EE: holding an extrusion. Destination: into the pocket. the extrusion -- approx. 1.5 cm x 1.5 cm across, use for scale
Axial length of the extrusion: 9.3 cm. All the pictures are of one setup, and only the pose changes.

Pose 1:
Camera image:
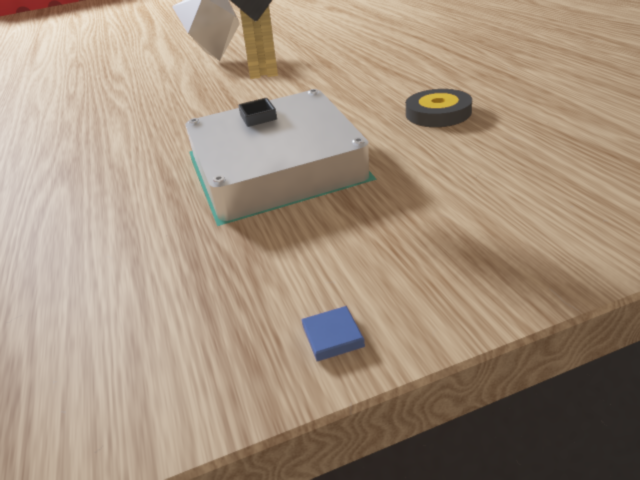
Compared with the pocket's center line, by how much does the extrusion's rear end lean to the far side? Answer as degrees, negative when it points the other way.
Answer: +7
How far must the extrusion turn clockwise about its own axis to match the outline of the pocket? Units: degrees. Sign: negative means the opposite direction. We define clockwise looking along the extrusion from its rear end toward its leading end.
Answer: -13
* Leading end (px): (263, 73)
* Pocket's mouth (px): (256, 106)

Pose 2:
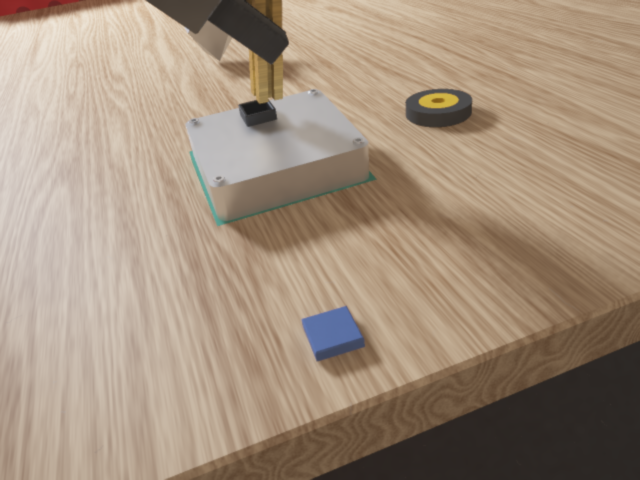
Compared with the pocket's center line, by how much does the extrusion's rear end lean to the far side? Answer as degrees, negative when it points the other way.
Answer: -3
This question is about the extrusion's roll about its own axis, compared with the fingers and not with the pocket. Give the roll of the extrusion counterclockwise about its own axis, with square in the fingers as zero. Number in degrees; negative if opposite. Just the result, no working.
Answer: +12
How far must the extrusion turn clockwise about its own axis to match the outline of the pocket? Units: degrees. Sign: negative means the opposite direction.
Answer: +4
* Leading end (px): (266, 95)
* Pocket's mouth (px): (256, 106)
